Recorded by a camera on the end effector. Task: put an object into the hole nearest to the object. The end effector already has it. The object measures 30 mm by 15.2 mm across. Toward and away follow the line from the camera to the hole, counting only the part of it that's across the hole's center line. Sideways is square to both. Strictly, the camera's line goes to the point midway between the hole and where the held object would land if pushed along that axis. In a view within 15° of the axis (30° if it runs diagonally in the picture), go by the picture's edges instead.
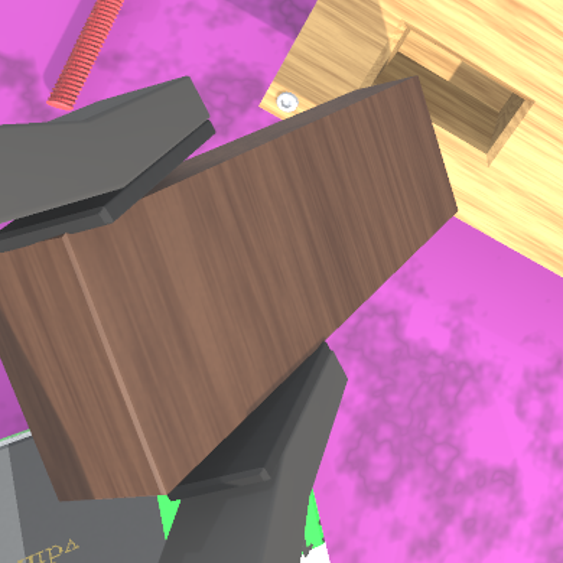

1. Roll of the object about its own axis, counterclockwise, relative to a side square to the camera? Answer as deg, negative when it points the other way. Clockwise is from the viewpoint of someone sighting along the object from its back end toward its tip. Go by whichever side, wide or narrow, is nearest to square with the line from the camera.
-19.0
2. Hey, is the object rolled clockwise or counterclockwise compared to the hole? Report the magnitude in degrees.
Clockwise, 39.6 deg
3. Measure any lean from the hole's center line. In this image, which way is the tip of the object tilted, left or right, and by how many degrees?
Right, 15.4 degrees
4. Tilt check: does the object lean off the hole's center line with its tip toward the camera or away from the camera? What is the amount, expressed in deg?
Away, 2.4 deg
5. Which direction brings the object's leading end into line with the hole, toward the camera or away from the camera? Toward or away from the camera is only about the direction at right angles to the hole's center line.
Toward
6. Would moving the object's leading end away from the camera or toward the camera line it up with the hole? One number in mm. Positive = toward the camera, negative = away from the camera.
+3.3
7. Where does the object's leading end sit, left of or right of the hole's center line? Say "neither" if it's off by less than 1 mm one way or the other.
Left
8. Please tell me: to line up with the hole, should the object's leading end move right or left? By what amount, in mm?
Right, 2.3 mm
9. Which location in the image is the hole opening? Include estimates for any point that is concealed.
(446, 96)
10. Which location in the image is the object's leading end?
(407, 149)
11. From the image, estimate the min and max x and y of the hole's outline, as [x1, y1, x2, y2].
[368, 29, 524, 158]
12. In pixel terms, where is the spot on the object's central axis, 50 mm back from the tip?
(245, 255)
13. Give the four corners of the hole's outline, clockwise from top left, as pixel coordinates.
(404, 29), (524, 103), (485, 158), (368, 89)
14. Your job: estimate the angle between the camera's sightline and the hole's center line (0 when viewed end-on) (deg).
26.1 deg
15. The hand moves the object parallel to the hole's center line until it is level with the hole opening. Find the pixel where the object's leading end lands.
(432, 102)
